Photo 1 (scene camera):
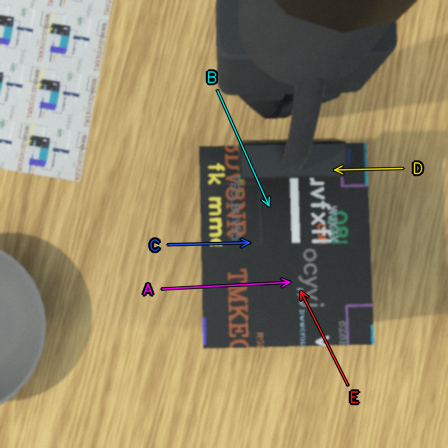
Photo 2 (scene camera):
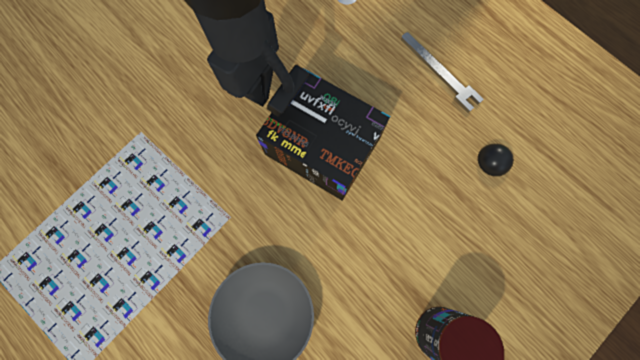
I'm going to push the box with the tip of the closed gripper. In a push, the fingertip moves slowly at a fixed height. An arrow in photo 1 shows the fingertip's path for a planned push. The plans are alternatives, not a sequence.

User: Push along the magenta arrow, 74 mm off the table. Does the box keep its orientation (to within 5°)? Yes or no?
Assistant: No

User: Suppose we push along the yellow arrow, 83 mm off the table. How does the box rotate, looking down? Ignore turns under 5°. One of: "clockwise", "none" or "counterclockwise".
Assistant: counterclockwise
